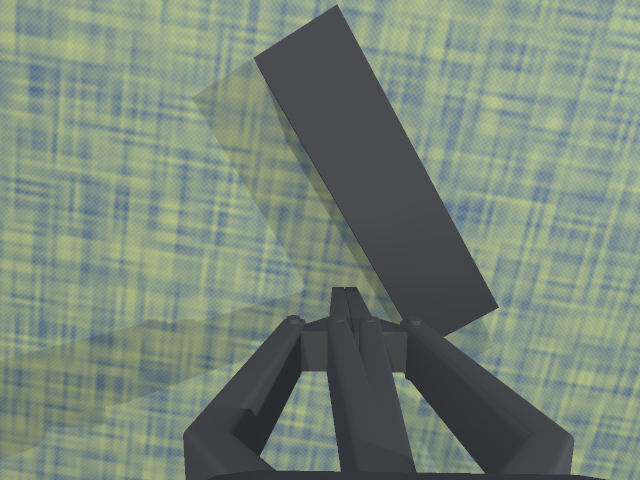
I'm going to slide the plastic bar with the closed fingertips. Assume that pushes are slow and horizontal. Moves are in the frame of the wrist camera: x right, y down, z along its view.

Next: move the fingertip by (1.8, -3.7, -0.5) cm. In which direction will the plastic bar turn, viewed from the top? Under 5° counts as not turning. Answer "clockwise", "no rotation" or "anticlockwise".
anticlockwise
